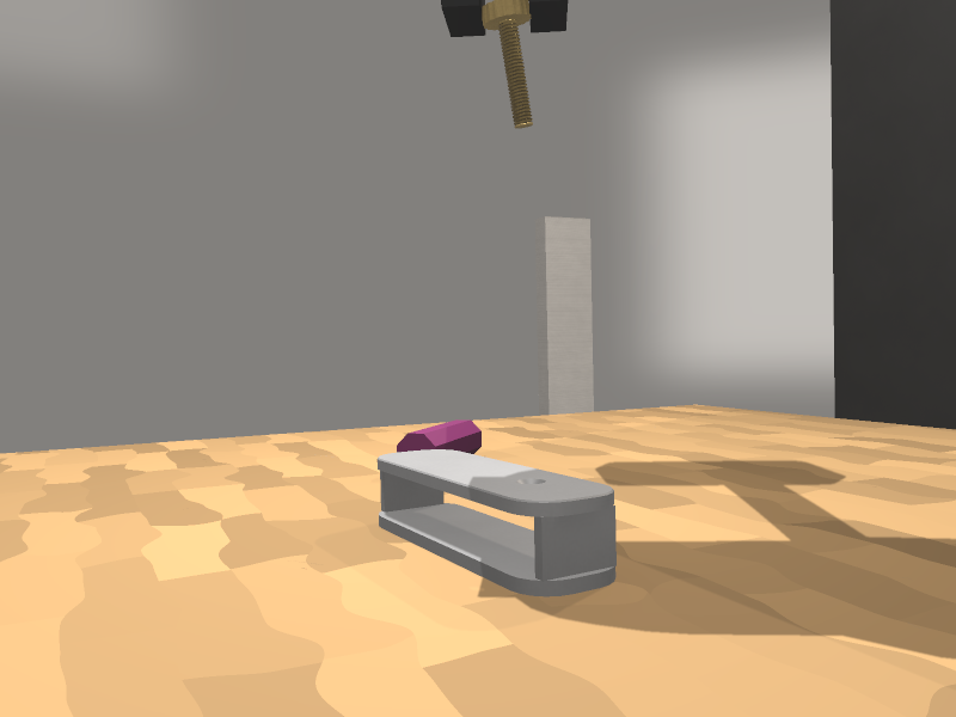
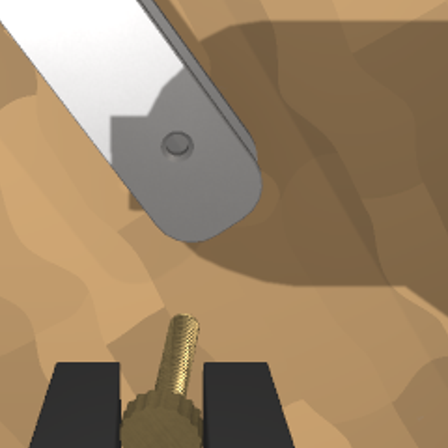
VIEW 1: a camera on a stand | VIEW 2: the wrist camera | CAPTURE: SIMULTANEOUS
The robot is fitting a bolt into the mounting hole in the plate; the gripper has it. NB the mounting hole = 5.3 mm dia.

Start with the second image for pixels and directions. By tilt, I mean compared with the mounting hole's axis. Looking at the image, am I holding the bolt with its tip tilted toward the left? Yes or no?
No

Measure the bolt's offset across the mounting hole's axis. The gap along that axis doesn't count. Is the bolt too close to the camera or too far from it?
Too close

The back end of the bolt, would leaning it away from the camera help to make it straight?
No

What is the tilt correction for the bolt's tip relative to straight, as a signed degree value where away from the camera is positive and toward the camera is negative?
+5.7°

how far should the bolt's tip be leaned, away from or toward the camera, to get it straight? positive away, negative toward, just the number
+5.7°
